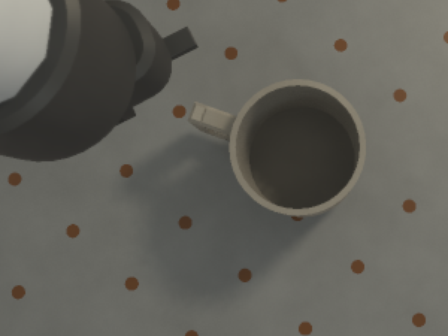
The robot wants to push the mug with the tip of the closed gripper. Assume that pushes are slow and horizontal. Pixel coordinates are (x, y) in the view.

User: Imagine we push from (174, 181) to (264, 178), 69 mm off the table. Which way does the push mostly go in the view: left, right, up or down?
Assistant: right

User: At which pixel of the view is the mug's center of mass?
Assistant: (291, 151)

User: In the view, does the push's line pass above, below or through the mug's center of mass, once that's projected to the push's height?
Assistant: Below it

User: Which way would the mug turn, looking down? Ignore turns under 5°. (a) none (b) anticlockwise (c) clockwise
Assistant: b
